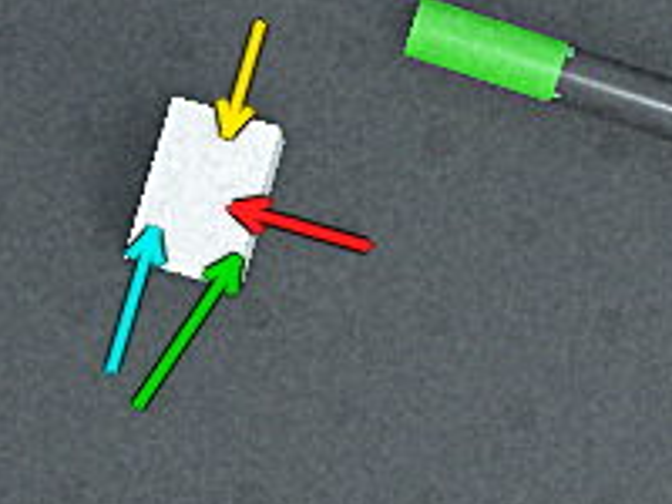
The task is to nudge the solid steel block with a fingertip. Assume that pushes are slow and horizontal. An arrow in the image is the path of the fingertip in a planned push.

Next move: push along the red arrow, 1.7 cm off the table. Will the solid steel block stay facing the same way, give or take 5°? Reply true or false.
true
